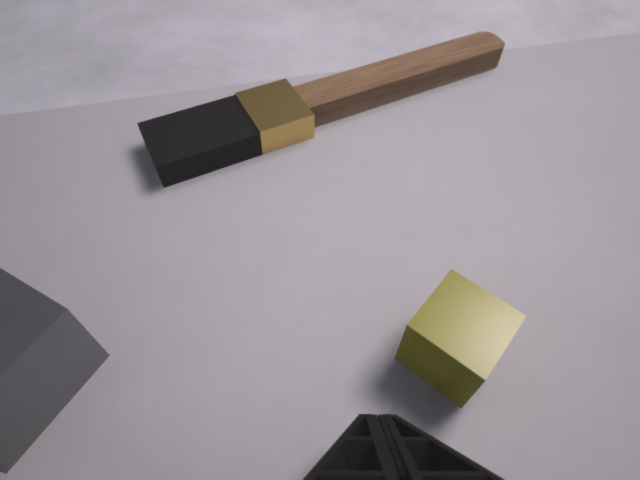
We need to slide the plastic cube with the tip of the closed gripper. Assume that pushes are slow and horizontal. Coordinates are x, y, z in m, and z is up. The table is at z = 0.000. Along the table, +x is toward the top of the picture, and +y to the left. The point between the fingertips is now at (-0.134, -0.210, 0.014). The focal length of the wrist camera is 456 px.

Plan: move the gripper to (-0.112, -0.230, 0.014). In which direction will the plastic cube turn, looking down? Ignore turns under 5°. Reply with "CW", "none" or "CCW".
none
